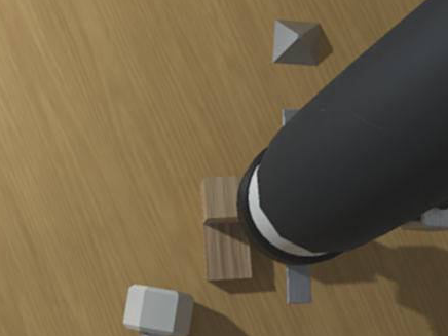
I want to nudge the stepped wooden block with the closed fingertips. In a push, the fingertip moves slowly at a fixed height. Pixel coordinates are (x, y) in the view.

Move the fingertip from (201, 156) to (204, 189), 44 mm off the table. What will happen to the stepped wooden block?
It slides, and turns counterclockwise by about 10° (seen from above).

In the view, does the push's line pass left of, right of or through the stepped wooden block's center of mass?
Left of it

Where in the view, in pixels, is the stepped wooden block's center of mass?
(226, 213)
